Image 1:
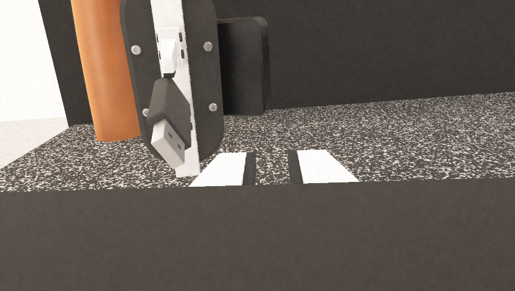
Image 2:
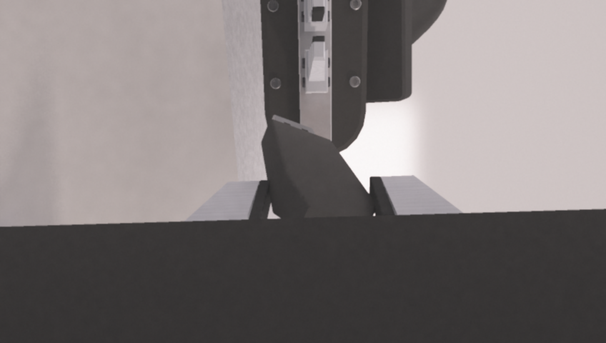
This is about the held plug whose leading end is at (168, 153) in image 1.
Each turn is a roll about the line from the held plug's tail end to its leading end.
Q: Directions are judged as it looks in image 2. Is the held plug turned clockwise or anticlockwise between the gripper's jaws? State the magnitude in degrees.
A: clockwise, 26°
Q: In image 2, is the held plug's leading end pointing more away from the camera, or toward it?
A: away
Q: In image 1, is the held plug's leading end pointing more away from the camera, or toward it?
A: toward
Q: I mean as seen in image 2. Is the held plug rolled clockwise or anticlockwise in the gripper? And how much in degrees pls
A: clockwise, 26°
